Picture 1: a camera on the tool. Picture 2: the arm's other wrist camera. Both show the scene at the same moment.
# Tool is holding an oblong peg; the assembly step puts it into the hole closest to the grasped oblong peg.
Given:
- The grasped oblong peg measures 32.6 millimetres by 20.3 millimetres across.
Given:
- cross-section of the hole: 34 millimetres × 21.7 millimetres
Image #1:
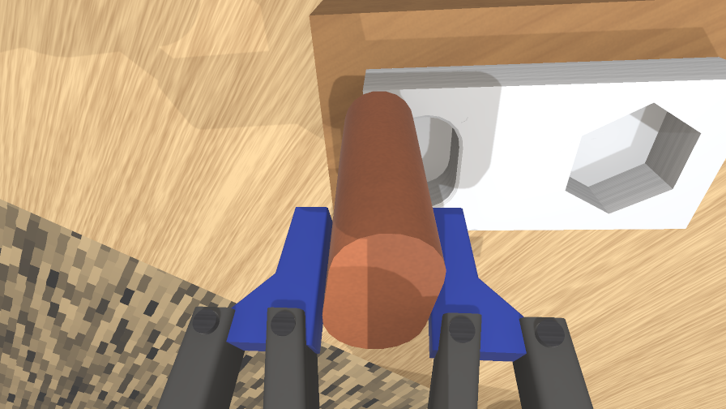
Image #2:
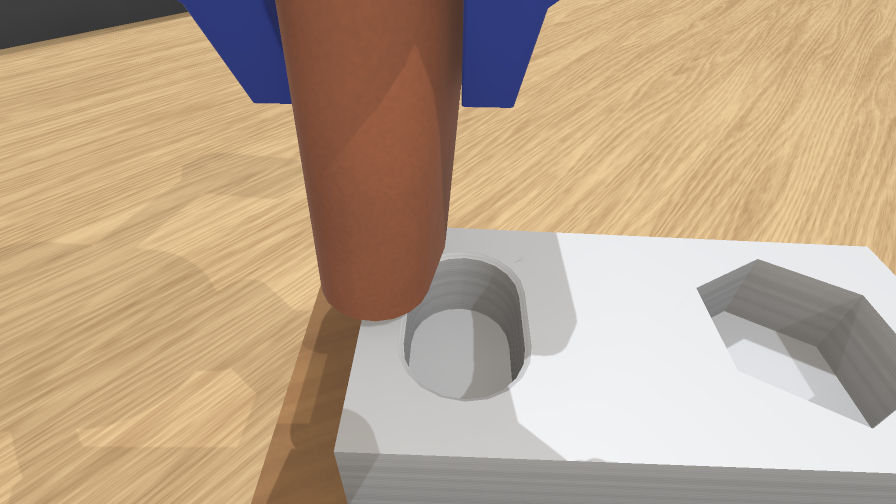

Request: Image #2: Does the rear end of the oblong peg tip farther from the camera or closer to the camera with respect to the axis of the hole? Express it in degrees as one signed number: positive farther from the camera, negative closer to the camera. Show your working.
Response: If it were straight, the oblong peg would be seen about 48° from end-on
It's seen about 46° from end-on
Its rear end leans 48 - 46 = 2° closer to the camera, so its tip points farther from the camera
Answer: -2

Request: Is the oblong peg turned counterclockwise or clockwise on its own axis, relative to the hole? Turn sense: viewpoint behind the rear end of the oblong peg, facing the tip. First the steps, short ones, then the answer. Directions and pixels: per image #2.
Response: Across its tip, its midline runs from (339, 245) to (436, 268)
Matched to the hole, that would run from (335, 253) to (438, 260)
So it's rolled about 12° clockwise
Answer: clockwise

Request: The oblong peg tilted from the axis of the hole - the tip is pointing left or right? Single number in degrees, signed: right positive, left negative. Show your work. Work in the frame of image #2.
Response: Tip at (387, 257)
30 mm back along its center line: (385, 117)
If it were straight, that would be at (377, 114)
The difference has a component of 8.0 px right
At about 6.49 px/mm, that's 8.0 / 6.49 = 1.2 mm
Its rear end leans asin(1.2 / 30) = 2° that way, so its tip points left
Answer: -2

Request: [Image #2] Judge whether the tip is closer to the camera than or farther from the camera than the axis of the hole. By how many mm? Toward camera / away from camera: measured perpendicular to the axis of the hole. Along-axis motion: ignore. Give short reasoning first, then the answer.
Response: Image #2: tip at (387, 257), hole at (464, 315)
Image #1: tip at (375, 142), hole at (424, 167)
Let g be the gap along the axis, d the offset away from image #2's camera, and s the offset to the right in image #2
s ≈ -14.9 mm
In image #2 it looks 10.0 mm out along the axis: 0.66 g + 0.75 d + 0.1 s = 10.0
In image #1 it looks -9.8 mm out along the axis: 0.51 g - 0.86 d + 0.09 s = -9.8
Solving: g = 3.7 mm, d = 12.0 mm
Answer: 12.0 mm farther

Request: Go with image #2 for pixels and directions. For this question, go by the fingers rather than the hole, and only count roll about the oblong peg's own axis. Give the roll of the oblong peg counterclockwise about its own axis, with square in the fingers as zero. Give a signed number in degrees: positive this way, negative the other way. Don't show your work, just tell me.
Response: -12

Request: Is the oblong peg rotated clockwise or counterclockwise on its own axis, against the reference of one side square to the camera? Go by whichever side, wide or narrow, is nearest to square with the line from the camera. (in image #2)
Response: clockwise
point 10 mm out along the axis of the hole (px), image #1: (426, 183)
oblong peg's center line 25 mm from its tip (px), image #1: (376, 190)
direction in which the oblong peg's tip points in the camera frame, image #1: [0.00, -0.62, 0.79]
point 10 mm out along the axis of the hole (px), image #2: (468, 277)
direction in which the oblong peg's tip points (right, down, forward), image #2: [-0.09, 0.71, 0.69]
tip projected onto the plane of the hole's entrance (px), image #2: (388, 270)
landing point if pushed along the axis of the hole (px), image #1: (375, 137)
